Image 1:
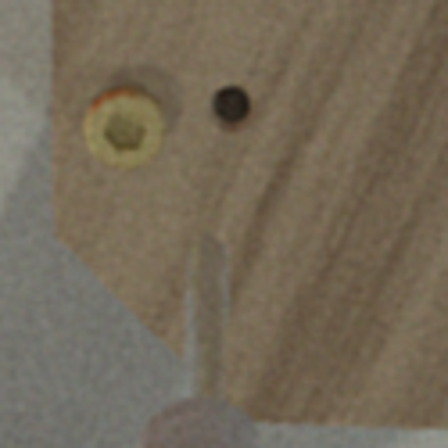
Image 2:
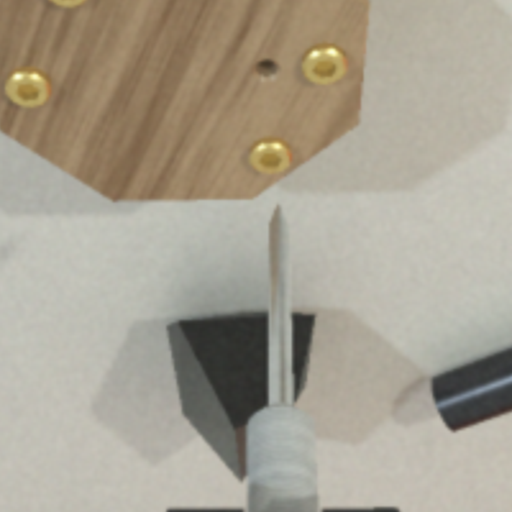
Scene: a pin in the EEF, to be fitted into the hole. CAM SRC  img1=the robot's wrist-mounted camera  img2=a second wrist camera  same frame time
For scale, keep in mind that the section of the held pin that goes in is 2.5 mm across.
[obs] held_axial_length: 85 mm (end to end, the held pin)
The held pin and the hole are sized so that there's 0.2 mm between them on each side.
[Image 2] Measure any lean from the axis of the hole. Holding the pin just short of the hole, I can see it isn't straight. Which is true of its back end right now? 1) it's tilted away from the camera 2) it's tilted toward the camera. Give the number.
2
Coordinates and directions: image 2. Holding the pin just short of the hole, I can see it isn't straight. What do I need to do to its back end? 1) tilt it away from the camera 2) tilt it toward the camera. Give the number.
1
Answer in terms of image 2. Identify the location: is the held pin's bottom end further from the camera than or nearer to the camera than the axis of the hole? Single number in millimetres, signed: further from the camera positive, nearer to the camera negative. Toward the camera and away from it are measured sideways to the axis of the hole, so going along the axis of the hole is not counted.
-0.5
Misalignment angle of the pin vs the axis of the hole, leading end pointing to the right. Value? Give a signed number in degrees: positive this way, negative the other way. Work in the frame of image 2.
2
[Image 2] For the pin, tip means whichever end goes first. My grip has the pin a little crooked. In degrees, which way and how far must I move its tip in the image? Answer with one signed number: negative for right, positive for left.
2°
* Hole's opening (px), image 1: [231, 106]
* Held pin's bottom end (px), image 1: [209, 233]
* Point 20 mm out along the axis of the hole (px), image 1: [220, 198]
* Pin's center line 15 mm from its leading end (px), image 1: [205, 328]
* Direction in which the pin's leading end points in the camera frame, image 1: [0.00, -0.47, 0.88]
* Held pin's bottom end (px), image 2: [278, 205]
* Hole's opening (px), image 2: [266, 70]
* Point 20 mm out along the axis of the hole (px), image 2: [272, 176]
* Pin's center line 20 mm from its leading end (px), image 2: [280, 336]
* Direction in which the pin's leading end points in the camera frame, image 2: [0.02, -0.69, 0.73]
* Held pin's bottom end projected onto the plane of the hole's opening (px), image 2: [270, 67]
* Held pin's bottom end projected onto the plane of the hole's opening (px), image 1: [225, 113]
